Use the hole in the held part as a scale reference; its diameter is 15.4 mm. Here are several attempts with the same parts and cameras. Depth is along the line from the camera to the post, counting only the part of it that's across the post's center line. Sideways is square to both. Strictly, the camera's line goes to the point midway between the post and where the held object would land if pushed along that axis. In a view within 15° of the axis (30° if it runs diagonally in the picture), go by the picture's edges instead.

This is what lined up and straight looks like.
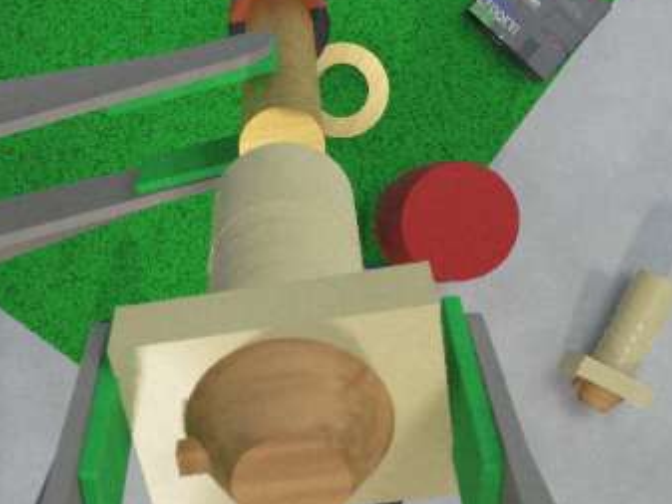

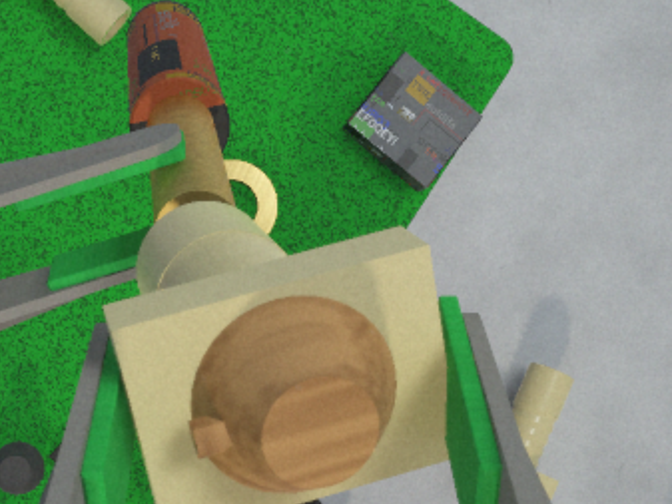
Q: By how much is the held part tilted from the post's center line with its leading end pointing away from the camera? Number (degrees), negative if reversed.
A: 6
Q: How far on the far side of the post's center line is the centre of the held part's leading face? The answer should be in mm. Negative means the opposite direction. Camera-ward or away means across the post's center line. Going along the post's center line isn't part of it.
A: 0.0
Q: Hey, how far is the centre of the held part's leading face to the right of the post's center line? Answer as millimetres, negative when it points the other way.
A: -0.1
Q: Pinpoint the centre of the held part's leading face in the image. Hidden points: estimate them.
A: (203, 267)

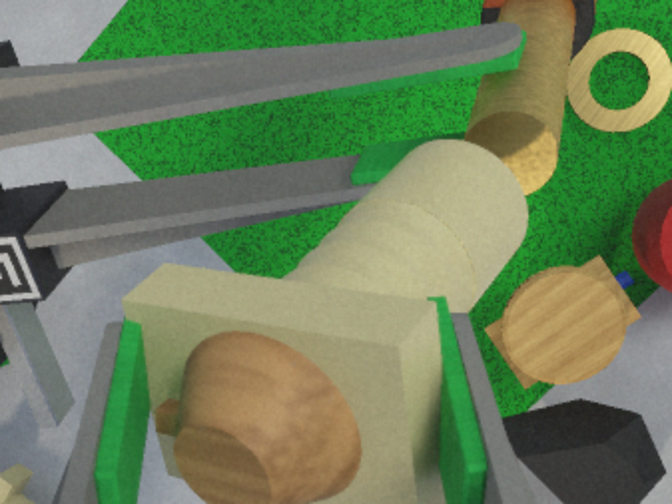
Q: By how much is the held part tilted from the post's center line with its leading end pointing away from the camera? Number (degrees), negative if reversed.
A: -4
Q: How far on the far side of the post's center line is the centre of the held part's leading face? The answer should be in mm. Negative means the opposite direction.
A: 2.7
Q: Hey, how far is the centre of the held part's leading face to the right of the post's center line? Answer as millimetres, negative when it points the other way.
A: -5.7
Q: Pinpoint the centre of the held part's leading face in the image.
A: (458, 206)

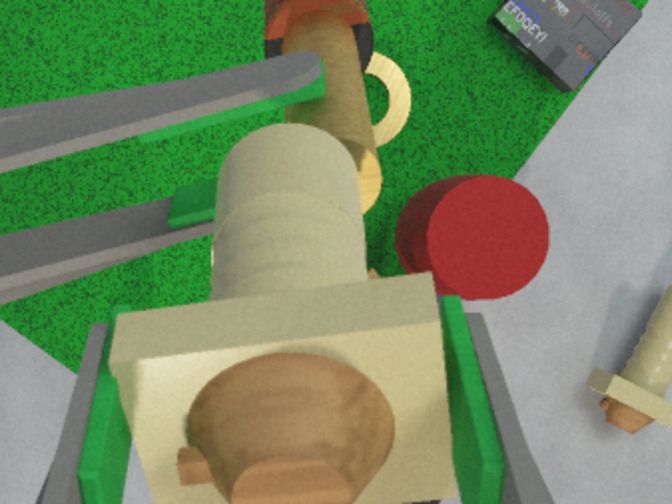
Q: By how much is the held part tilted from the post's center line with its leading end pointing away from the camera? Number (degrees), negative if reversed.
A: -5
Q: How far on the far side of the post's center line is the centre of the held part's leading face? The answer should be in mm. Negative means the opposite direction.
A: -1.6
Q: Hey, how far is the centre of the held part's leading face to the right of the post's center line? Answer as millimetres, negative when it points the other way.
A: -7.2
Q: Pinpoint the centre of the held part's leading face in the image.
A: (288, 186)

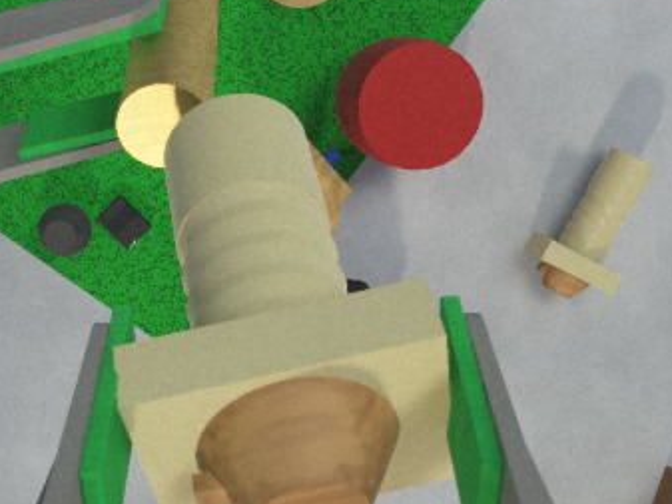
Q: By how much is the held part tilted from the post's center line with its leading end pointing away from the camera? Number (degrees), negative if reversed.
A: -4
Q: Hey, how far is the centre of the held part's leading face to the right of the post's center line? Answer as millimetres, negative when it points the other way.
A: 11.2
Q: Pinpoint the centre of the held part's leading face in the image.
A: (235, 153)

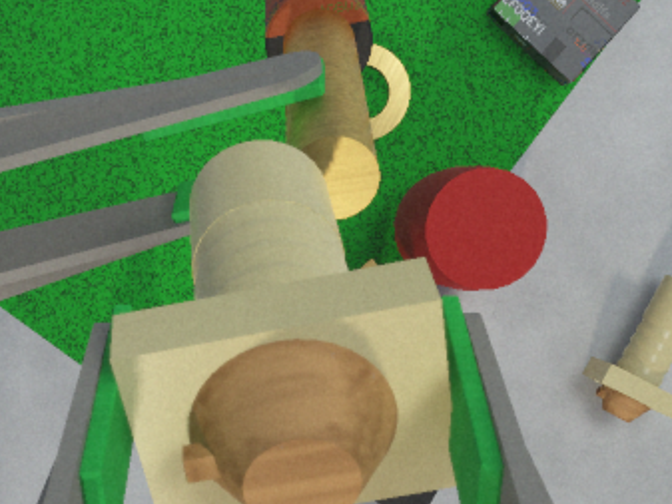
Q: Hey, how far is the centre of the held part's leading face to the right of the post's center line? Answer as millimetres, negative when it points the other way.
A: -12.1
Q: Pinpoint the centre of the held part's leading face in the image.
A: (259, 204)

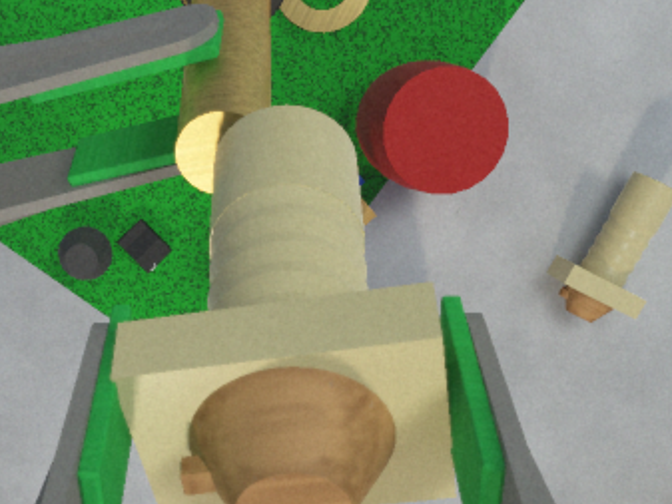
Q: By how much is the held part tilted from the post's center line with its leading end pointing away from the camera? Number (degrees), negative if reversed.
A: -2
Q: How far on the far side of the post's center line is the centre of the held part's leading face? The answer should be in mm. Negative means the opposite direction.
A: 1.1
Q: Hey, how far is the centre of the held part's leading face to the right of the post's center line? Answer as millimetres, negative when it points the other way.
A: 9.4
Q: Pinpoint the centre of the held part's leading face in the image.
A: (284, 166)

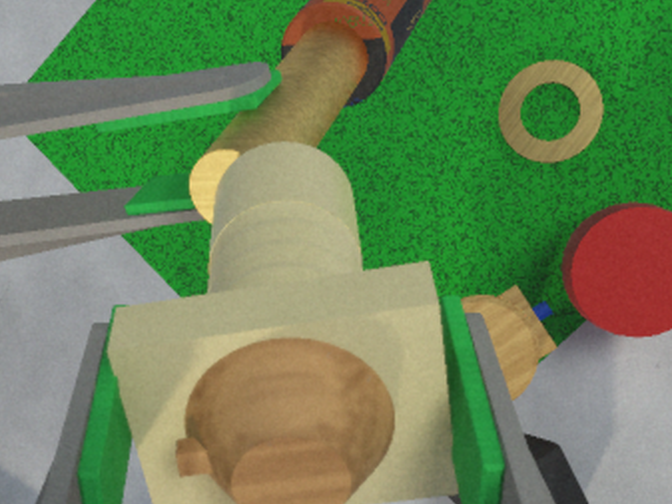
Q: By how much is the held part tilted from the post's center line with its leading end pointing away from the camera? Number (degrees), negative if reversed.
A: 10
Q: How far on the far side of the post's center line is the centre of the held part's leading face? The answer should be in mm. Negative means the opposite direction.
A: -6.3
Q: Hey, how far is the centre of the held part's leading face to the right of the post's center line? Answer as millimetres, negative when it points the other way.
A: 8.0
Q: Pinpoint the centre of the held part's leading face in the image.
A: (283, 206)
